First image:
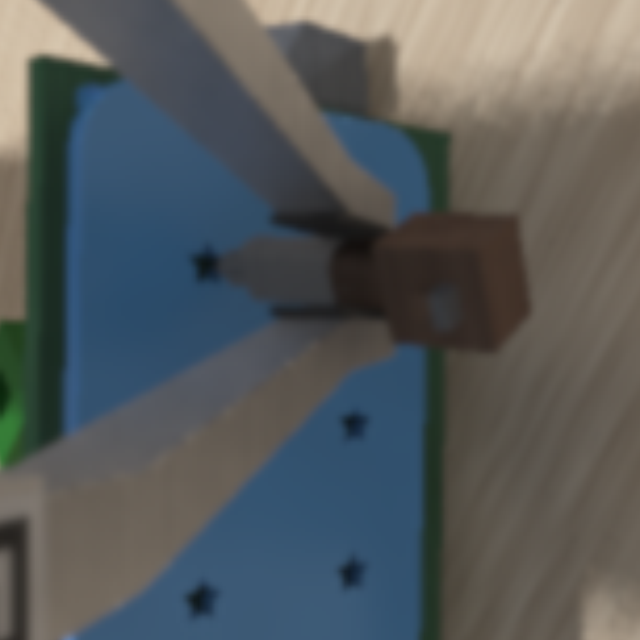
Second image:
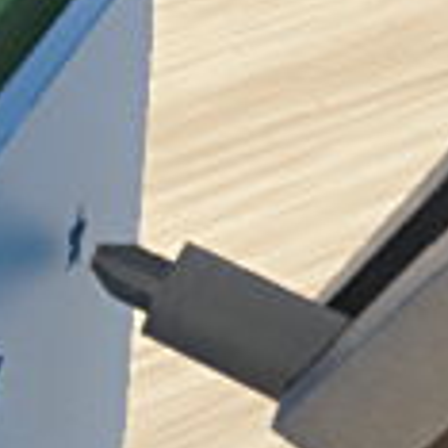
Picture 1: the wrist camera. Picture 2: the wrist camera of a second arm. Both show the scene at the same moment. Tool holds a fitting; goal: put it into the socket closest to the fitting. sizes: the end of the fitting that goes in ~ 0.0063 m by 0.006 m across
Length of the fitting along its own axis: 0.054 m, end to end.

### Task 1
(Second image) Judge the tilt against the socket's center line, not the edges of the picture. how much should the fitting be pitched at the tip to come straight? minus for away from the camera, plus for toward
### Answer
-5°
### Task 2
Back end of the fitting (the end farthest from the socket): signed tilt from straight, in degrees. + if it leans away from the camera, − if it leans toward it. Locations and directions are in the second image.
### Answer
5°
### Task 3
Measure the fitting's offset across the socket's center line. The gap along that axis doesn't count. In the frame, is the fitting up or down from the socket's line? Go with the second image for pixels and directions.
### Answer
It's down from the line in the frame.
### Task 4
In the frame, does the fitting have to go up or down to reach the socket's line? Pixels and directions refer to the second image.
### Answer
It has to go up in the frame.
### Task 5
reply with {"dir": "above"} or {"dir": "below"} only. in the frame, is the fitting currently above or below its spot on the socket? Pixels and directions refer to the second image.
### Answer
{"dir": "below"}
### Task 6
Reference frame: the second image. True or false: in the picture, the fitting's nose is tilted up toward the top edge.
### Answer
True
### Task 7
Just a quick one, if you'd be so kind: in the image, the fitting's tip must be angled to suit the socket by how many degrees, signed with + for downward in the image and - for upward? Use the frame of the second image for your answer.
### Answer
+15°
